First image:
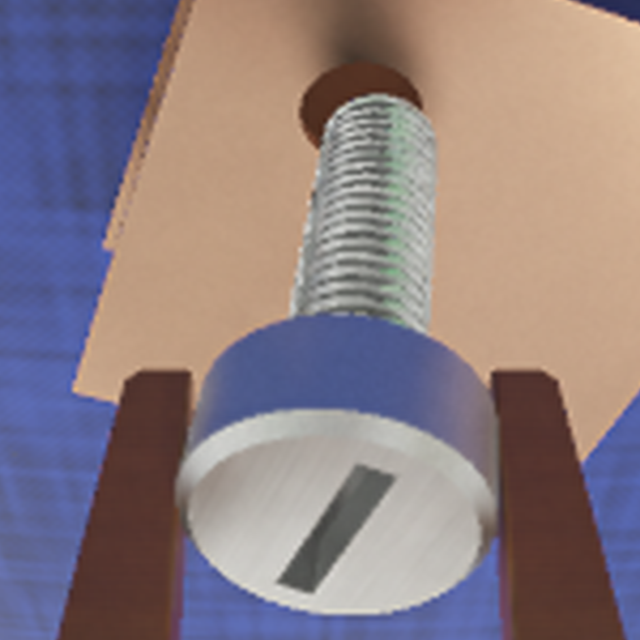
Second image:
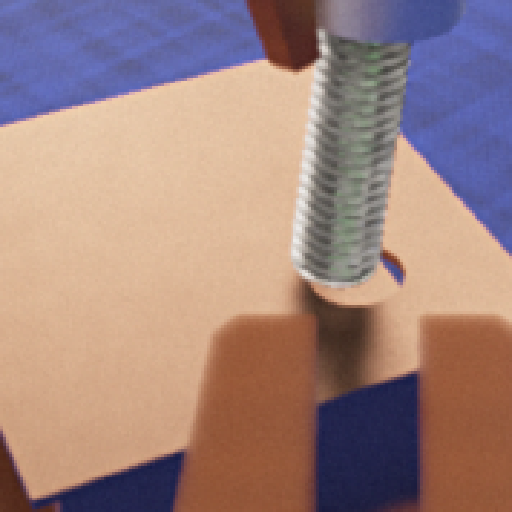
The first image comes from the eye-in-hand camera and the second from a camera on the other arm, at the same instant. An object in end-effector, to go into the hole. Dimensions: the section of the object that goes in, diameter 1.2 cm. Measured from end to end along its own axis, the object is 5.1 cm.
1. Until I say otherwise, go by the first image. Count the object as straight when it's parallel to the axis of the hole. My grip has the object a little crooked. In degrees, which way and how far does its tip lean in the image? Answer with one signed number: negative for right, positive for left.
-5°

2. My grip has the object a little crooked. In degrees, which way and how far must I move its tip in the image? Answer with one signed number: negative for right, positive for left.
5°

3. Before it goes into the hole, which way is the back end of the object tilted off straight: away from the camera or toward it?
The back end is tilted 4° toward the camera.

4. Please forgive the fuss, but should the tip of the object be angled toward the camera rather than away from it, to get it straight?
Yes

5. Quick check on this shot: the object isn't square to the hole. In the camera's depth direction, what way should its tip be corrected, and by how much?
Toward the camera, 4°

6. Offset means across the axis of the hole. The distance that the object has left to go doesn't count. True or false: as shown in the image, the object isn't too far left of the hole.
True

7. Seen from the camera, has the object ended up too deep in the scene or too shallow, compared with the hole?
Too deep

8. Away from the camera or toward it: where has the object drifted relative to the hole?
Away from it

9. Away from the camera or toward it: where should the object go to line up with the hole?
Toward it
